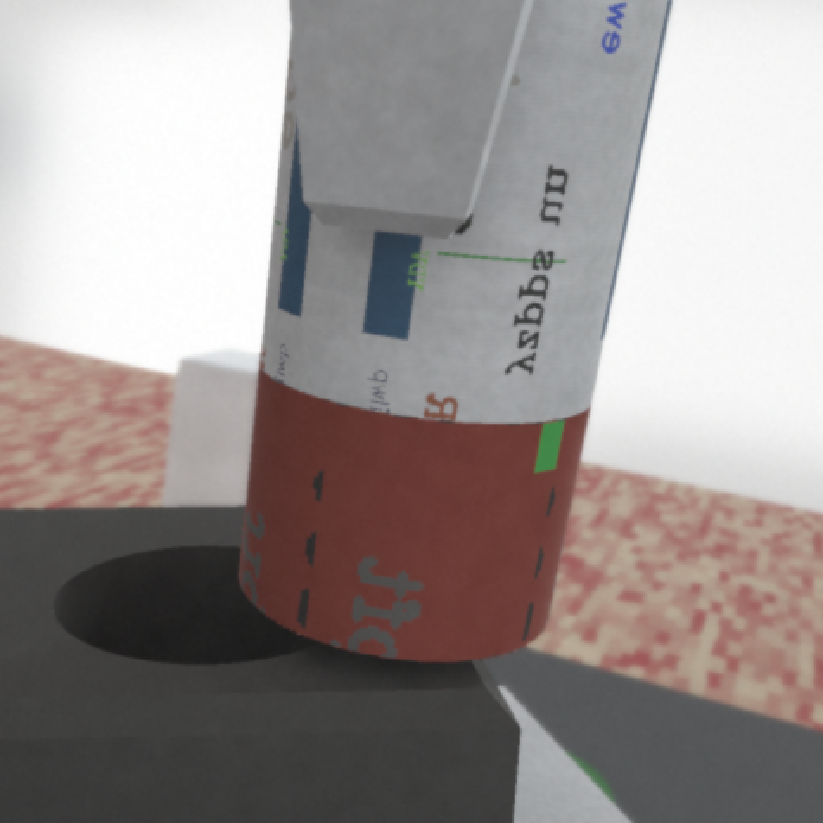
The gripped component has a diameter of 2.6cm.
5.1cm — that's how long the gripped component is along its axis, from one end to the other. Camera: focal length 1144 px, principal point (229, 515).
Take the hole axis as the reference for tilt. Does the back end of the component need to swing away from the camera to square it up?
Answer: Yes
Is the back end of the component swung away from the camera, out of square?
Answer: No
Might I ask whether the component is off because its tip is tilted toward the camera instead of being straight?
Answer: No
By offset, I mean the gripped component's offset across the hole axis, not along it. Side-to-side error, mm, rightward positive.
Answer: 16 mm
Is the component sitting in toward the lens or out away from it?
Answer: in
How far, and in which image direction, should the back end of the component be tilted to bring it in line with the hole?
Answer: 5.1° to the left
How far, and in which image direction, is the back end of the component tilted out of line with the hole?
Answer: 5.1° to the right
